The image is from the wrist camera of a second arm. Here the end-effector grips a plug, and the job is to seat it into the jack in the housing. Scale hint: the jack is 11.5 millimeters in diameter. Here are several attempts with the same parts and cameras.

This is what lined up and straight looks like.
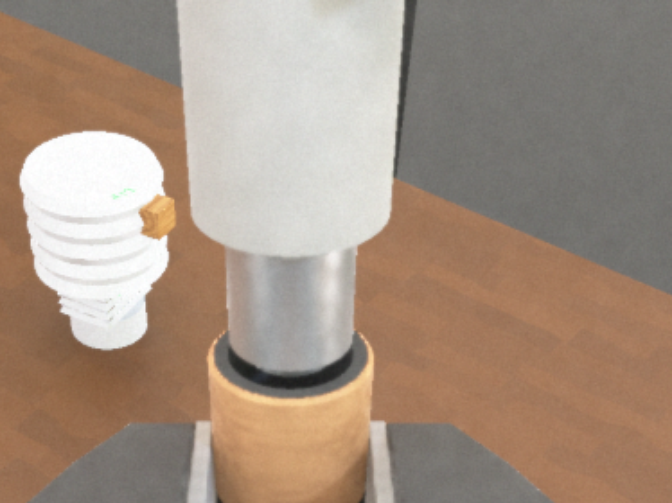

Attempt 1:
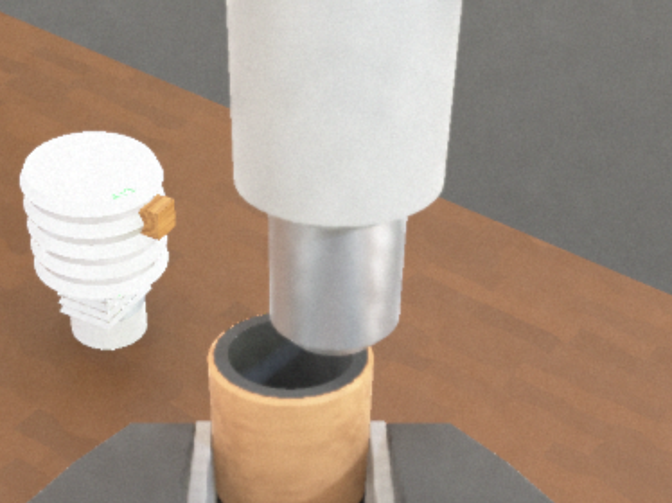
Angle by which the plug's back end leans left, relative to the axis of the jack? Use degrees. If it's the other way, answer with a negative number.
0
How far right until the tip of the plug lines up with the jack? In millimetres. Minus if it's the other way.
-3.8
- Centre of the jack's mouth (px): [290, 353]
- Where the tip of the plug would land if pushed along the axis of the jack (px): [332, 367]

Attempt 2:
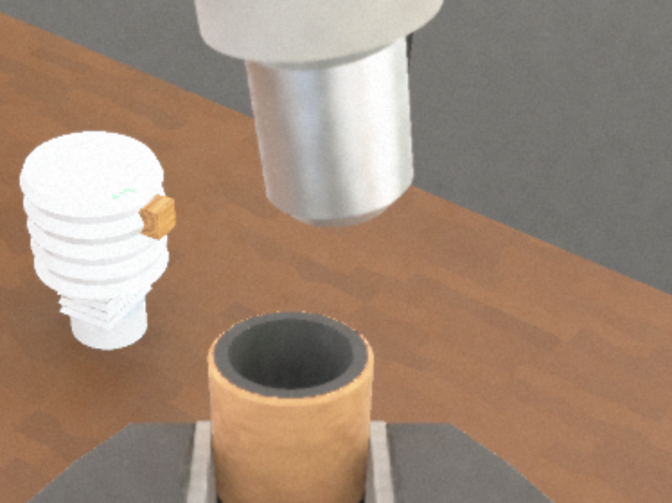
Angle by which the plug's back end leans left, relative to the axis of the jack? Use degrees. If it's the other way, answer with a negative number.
8
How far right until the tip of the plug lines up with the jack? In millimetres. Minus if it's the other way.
-4.0
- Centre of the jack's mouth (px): [290, 353]
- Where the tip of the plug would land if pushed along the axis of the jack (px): [334, 389]

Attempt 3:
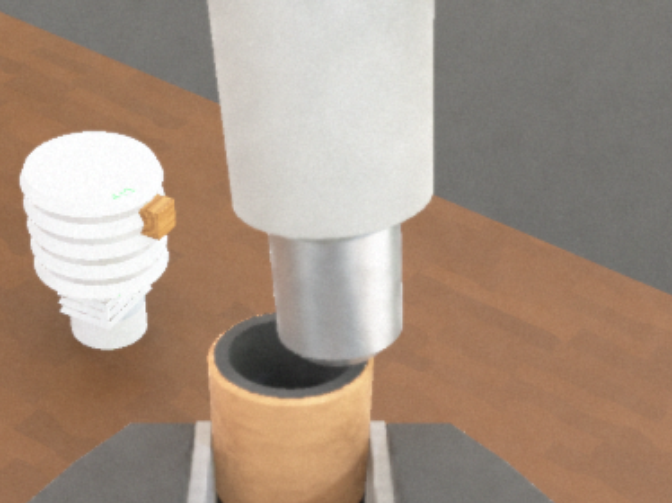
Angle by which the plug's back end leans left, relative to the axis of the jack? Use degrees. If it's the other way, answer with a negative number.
5
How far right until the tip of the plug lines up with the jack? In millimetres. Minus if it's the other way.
-4.6
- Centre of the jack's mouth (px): [290, 353]
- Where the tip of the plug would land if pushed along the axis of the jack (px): [340, 355]

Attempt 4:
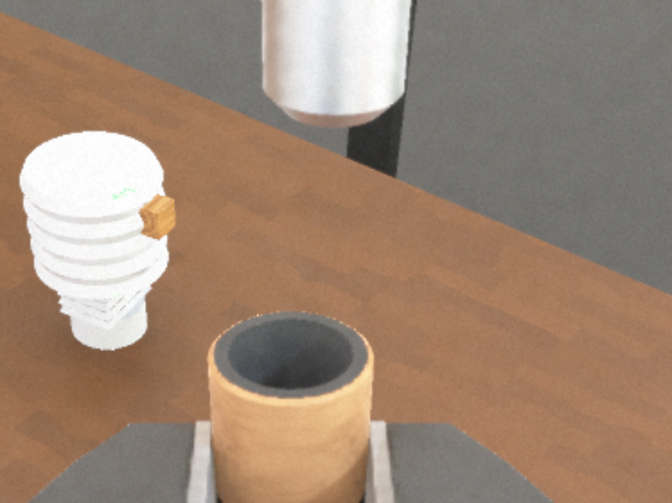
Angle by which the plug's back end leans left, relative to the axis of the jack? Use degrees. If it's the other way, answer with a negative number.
0
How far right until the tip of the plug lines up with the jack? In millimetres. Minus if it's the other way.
-3.3
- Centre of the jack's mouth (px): [290, 353]
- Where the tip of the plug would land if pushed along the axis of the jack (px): [326, 333]

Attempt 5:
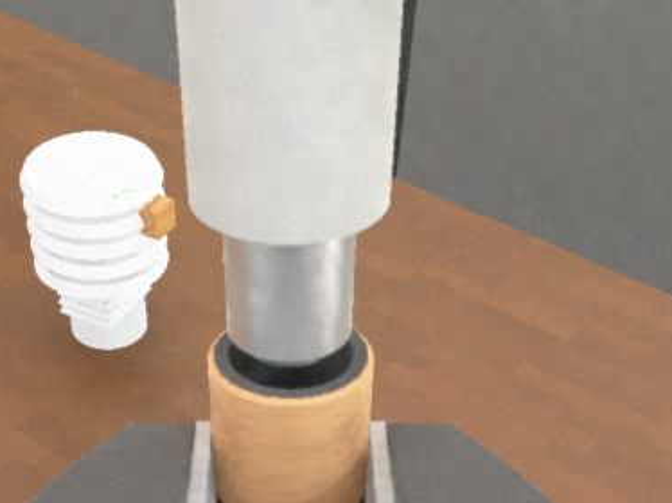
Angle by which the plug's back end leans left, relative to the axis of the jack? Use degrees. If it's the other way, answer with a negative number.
0
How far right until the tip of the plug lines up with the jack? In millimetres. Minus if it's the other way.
0.1
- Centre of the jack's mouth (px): [290, 353]
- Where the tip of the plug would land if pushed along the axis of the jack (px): [289, 354]

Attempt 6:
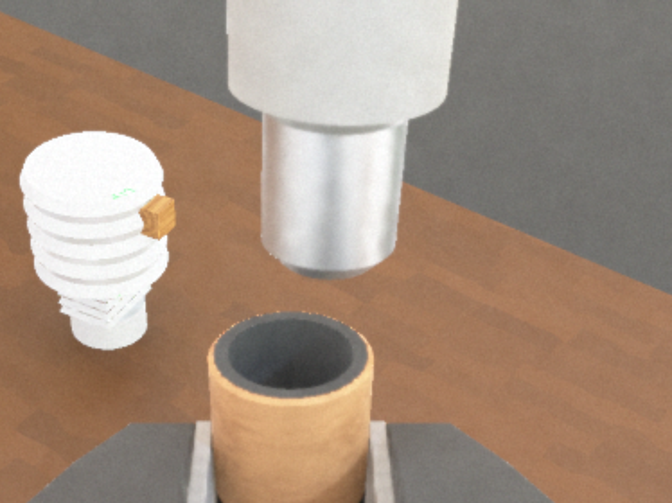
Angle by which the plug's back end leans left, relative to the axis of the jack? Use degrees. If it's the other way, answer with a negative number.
-2
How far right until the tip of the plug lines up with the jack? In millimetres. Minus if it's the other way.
-3.1
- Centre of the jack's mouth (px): [290, 353]
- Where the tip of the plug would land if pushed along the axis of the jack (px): [324, 362]

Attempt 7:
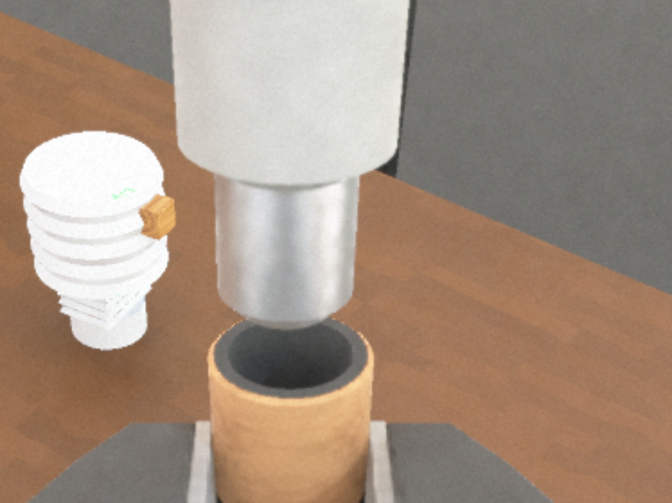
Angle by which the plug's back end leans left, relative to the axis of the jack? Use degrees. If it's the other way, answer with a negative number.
-1
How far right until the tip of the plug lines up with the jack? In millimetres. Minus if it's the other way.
0.5
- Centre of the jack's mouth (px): [290, 353]
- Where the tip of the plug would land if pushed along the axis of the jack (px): [285, 381]
